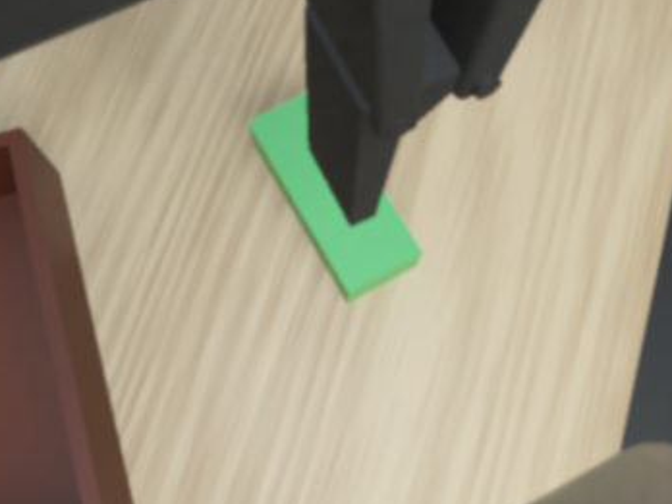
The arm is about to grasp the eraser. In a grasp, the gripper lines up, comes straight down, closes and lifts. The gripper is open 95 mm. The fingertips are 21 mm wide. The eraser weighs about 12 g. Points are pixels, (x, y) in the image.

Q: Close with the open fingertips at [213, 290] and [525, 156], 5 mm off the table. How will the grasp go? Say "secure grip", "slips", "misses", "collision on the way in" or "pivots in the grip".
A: secure grip
